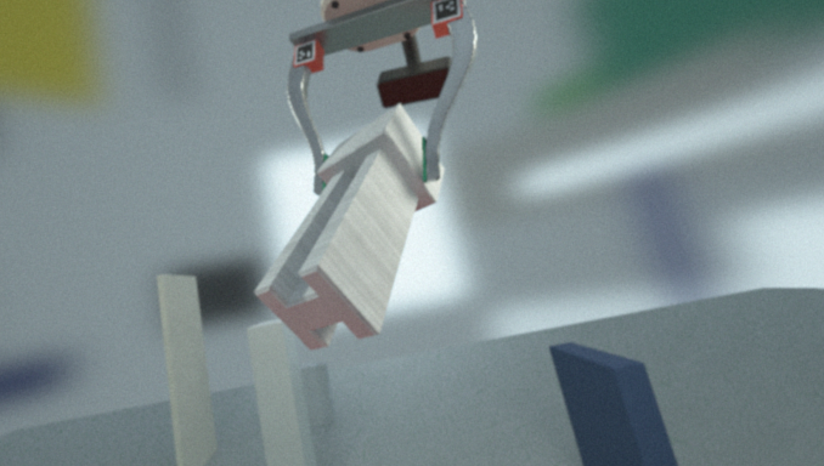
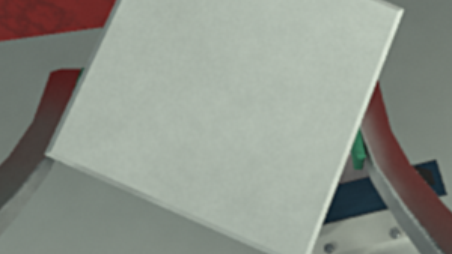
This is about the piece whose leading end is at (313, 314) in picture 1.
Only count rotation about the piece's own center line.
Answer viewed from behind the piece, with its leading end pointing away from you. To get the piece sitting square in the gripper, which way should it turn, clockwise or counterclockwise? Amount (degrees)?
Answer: counterclockwise, 22°
